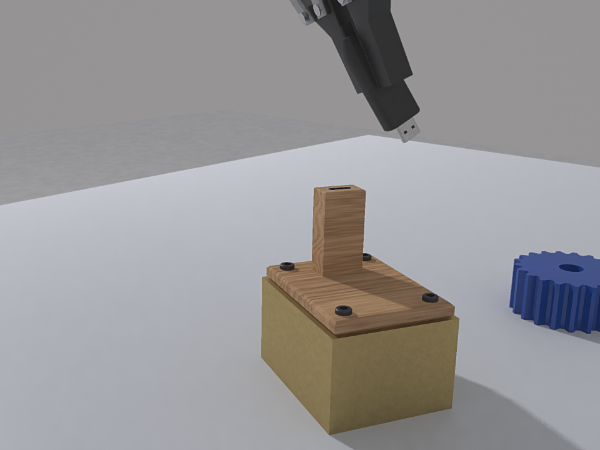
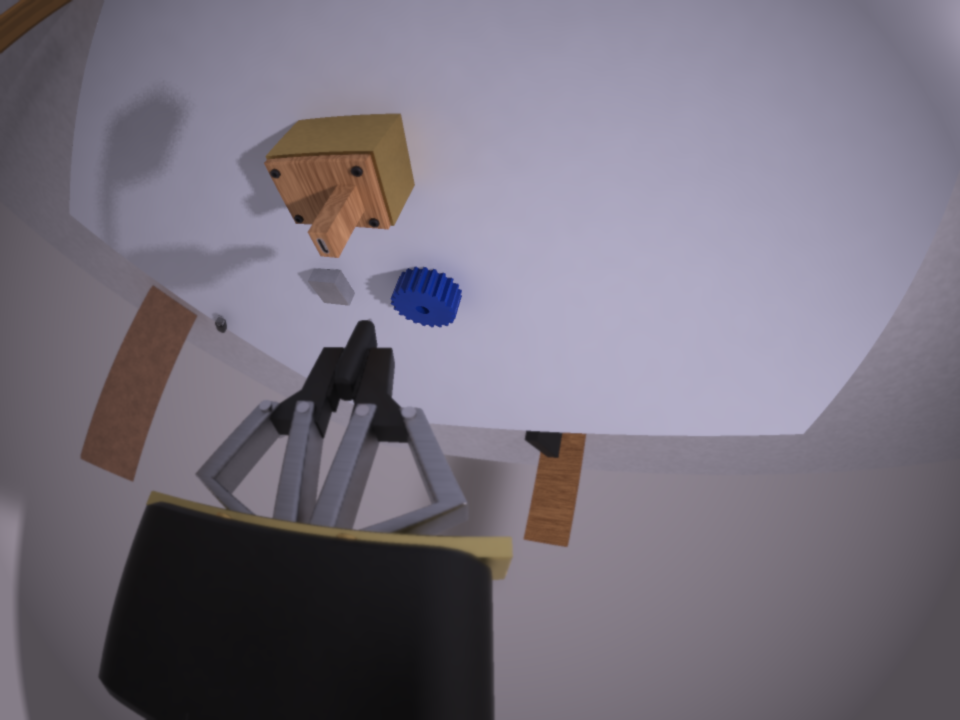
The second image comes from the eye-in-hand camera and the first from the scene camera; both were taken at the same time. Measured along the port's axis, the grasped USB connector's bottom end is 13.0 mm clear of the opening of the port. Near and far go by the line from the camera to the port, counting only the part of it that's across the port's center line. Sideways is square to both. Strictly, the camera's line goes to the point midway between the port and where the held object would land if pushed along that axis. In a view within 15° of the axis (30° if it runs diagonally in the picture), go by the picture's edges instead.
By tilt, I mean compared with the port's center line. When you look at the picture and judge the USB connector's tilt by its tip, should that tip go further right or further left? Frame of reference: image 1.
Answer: The tip should go further left.

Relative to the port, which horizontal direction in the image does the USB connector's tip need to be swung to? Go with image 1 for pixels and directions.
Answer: Left

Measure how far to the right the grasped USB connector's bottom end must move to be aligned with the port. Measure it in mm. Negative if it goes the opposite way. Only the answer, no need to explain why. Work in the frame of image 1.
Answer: -24

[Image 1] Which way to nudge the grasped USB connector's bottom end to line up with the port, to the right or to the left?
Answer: Left

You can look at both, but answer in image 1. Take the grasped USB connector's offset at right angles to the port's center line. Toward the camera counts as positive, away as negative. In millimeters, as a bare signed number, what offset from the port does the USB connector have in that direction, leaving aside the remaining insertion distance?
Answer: -32

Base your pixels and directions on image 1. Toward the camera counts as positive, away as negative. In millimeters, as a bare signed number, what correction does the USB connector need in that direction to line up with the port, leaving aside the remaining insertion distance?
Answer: 32

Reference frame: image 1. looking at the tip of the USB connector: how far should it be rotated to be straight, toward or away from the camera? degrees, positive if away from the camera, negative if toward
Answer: -4°

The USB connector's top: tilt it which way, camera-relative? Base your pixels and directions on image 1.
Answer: Away from the camera.
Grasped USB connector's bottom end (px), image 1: (411, 137)
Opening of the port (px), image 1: (339, 188)
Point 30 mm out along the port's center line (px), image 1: (343, 97)
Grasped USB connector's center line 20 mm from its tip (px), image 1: (385, 90)
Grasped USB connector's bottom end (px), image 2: (371, 326)
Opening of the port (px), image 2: (322, 246)
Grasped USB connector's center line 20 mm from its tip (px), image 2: (359, 352)
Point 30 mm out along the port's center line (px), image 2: (290, 309)
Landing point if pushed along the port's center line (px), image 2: (380, 302)
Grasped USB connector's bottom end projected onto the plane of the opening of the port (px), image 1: (409, 172)
